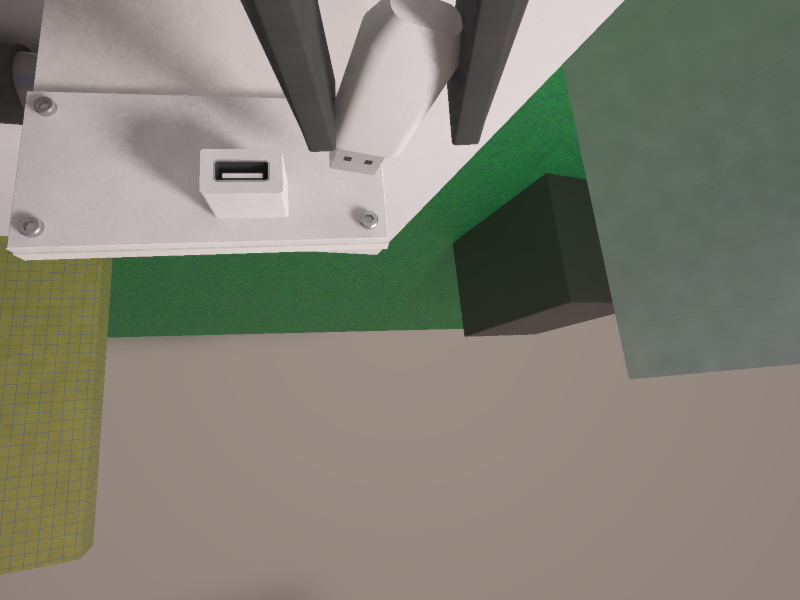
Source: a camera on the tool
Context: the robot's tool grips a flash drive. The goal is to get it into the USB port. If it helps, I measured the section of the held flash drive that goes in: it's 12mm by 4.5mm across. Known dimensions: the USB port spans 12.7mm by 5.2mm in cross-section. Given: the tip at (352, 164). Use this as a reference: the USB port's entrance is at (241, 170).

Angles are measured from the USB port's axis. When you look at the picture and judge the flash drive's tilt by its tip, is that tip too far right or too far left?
The tip is too far left.

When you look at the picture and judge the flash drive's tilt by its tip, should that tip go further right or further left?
The tip should go further right.

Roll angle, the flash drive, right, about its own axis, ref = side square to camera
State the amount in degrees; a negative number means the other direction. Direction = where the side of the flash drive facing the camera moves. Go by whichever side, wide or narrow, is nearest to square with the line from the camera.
+23.6

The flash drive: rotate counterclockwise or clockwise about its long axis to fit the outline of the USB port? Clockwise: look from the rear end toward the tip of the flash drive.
Counterclockwise

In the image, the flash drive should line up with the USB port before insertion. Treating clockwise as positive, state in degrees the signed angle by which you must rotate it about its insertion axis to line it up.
-2.7°
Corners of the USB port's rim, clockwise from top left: (215, 161), (267, 161), (268, 180), (215, 180)
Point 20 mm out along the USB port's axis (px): (221, 118)
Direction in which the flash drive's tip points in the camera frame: [-0.36, 0.24, 0.90]
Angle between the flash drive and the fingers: 21.9 deg
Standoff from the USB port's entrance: 1.4 mm
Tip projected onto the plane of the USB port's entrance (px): (351, 167)
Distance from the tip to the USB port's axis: 27.5 mm
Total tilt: 12.4 deg
